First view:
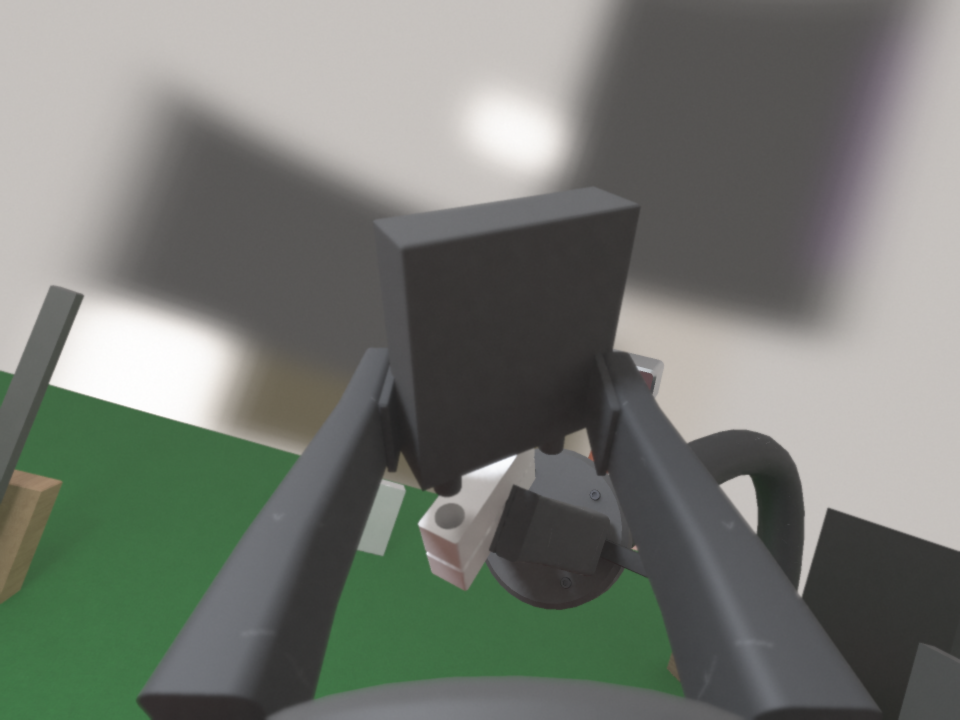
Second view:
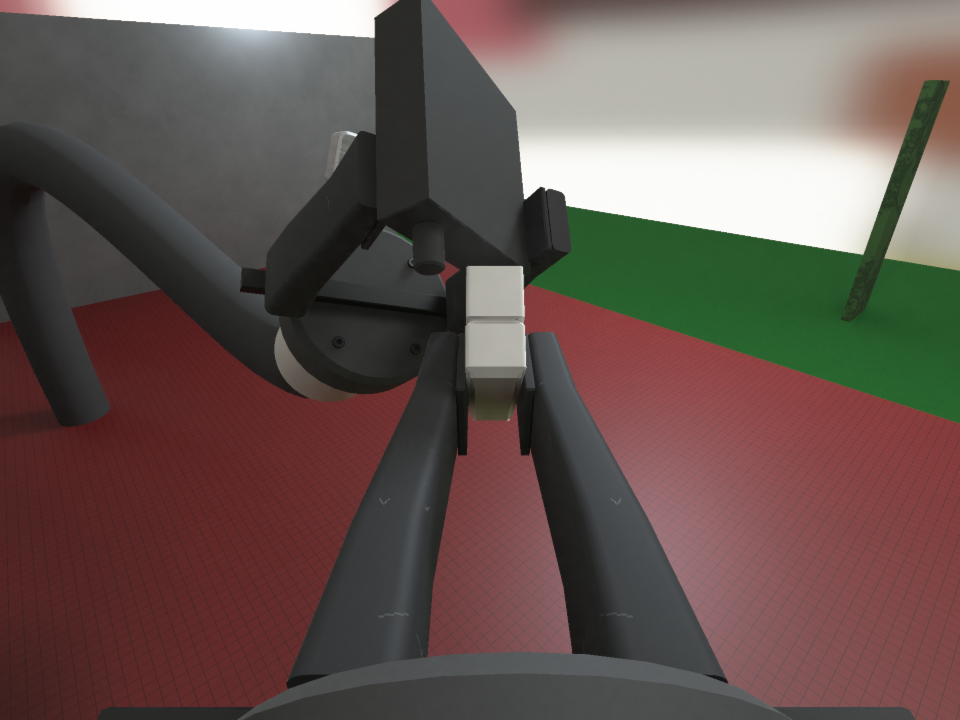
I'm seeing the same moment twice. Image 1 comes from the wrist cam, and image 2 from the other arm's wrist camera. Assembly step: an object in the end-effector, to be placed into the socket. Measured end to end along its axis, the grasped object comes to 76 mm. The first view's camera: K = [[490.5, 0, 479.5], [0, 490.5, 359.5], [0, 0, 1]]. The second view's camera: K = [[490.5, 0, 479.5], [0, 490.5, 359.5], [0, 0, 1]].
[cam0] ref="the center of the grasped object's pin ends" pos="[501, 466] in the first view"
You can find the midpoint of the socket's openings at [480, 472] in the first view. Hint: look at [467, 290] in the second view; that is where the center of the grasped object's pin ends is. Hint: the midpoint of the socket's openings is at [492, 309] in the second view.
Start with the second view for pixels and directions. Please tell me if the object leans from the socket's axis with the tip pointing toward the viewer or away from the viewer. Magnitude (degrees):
5 degrees away
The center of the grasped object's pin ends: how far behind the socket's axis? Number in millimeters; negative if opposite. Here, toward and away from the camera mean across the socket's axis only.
-1.0
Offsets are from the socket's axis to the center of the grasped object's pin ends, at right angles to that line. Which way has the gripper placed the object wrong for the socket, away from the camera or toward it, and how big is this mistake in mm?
Toward the camera, 1.0 mm.
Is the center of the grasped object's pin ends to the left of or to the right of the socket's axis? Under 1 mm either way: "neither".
Left
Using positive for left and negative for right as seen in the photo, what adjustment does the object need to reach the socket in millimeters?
-7.2 mm
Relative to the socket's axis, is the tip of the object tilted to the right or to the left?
Right
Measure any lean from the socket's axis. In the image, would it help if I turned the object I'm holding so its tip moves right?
No
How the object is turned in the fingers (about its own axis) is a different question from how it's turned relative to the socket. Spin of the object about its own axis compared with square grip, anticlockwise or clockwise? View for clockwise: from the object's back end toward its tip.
Anticlockwise
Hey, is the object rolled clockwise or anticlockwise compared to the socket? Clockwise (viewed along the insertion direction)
Clockwise
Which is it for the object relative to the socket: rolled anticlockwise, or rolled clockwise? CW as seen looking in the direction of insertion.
Clockwise
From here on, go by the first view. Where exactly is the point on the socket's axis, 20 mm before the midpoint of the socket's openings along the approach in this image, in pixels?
[474, 426]
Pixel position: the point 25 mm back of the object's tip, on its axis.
[504, 401]
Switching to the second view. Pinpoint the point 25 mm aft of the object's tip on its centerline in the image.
[462, 211]
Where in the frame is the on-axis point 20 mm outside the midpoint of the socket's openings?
[491, 248]
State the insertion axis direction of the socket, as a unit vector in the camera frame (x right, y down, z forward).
[0.00, 0.94, -0.33]
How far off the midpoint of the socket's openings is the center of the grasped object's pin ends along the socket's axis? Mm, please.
5.6 mm
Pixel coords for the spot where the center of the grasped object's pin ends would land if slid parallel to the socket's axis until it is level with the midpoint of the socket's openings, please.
[466, 308]
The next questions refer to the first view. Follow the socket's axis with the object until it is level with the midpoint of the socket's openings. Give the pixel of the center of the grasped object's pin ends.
[502, 478]
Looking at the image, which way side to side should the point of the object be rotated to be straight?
Right
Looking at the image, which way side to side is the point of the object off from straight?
Left
